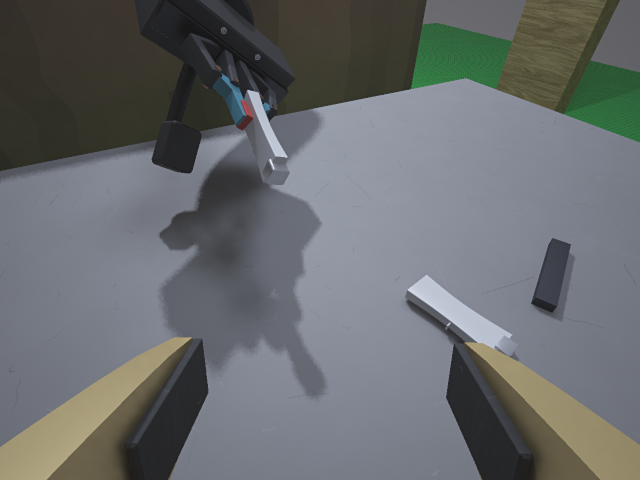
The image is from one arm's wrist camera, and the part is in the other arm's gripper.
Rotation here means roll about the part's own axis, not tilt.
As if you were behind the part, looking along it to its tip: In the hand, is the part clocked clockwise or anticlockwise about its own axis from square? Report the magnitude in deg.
19.8 degrees clockwise
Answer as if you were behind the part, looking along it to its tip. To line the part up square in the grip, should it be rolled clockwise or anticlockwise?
anticlockwise
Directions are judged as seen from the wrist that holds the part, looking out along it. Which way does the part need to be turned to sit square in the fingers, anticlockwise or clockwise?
anticlockwise
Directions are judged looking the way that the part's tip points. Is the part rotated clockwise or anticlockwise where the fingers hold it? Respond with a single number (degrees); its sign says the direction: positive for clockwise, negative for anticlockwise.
19.8
